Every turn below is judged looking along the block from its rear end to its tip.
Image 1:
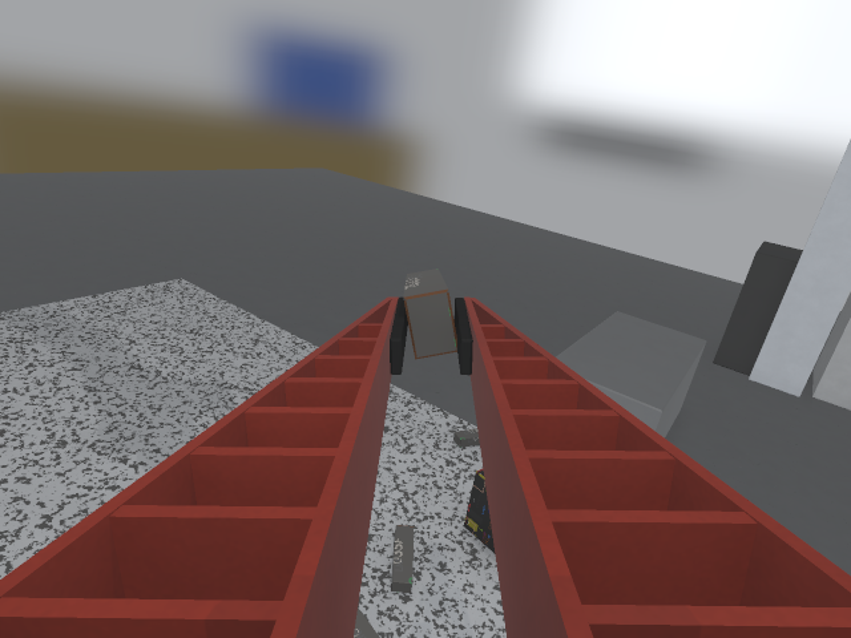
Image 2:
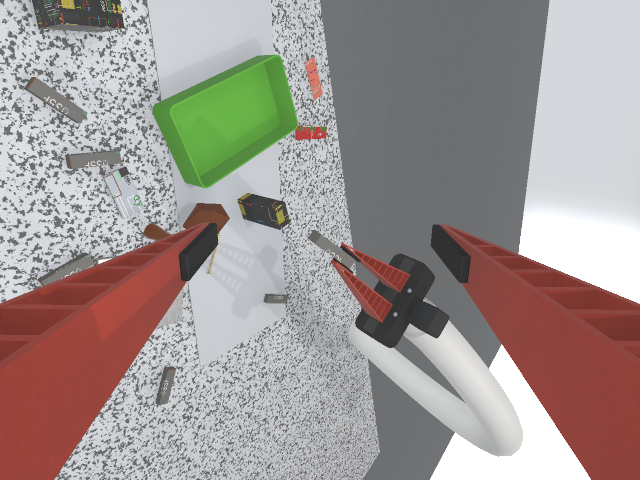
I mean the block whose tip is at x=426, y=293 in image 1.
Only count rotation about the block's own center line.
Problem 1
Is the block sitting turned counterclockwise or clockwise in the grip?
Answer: counterclockwise
